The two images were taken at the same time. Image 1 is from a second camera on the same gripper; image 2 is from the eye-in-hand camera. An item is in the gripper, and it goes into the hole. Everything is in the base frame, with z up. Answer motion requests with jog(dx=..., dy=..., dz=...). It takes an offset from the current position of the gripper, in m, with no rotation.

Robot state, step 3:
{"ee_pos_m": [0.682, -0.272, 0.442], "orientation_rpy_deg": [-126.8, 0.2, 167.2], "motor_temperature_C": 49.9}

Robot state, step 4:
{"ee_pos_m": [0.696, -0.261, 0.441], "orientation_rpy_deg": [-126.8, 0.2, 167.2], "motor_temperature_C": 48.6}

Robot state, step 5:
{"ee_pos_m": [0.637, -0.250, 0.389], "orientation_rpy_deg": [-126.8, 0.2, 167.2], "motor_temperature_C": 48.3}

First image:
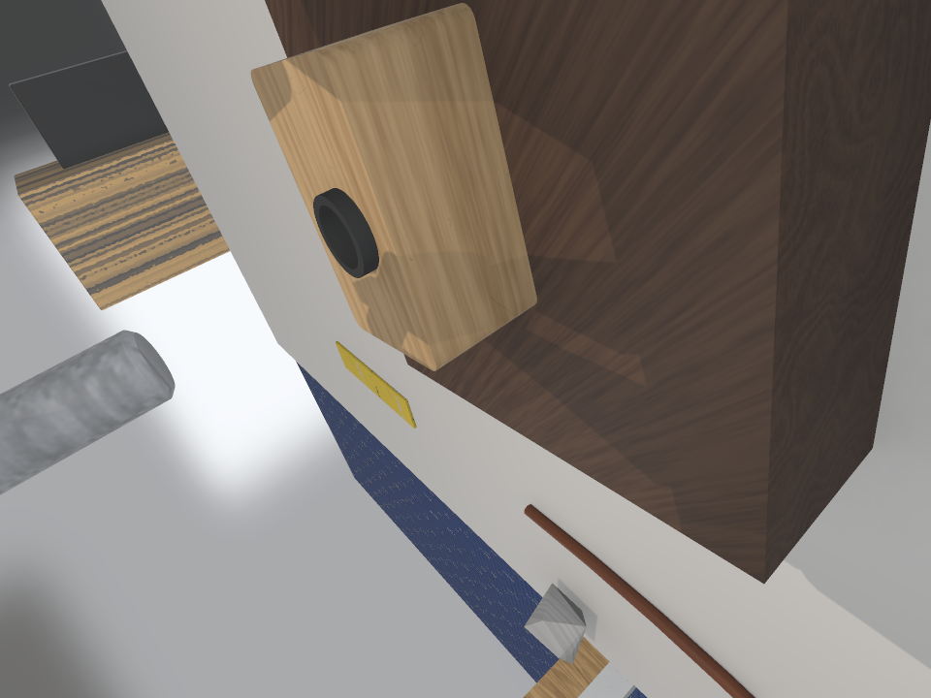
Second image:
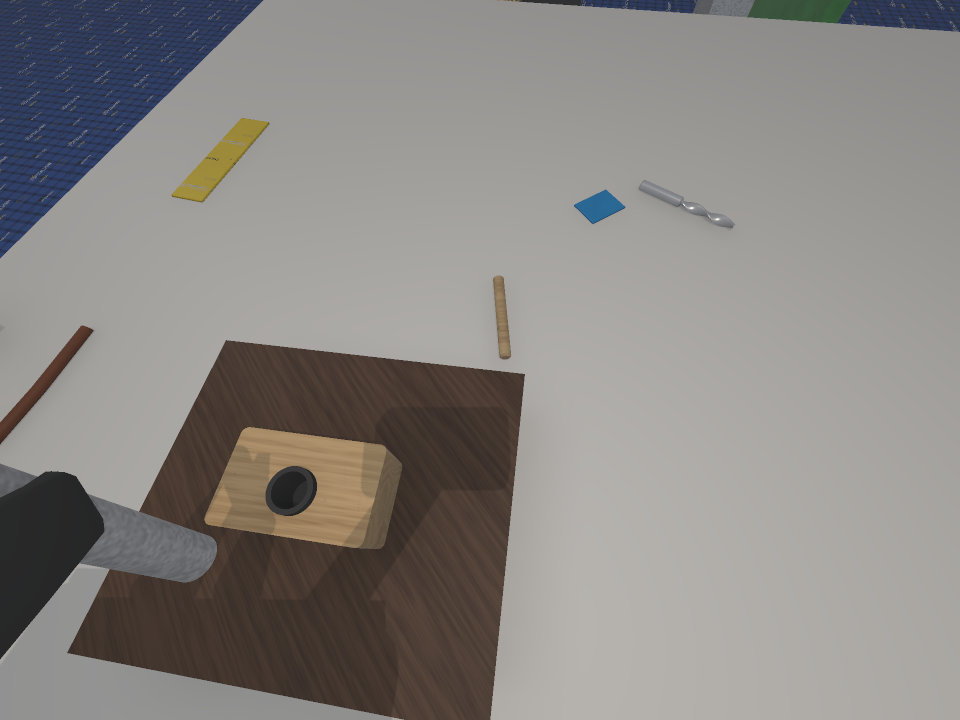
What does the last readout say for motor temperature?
48.3 C
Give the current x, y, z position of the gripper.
[0.637, -0.250, 0.389]
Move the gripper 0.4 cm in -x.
jog(dx=-0.004, dy=0.000, dz=0.000)
